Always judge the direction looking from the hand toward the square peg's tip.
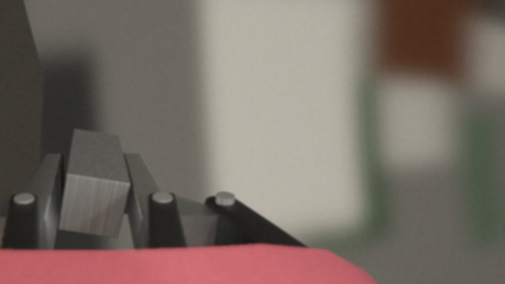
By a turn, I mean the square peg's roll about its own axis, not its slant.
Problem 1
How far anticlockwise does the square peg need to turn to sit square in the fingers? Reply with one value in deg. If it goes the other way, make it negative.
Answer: 10

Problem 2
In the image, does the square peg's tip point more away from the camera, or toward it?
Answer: Away

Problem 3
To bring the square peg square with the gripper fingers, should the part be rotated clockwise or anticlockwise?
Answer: Anticlockwise
